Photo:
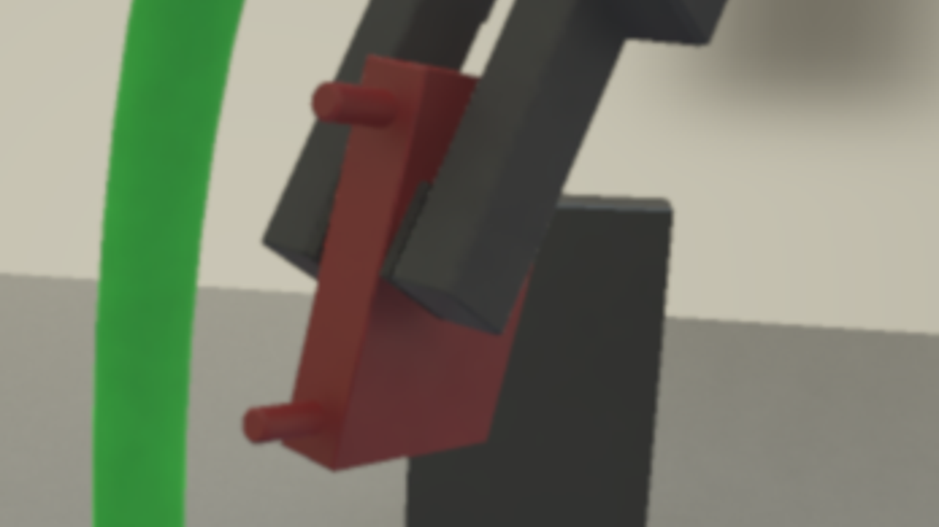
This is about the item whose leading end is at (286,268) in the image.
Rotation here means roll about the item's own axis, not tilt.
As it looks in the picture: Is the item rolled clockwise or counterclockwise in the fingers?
clockwise
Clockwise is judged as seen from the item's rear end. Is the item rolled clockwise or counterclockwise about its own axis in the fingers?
counterclockwise
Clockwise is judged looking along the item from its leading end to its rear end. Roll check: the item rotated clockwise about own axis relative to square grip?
yes
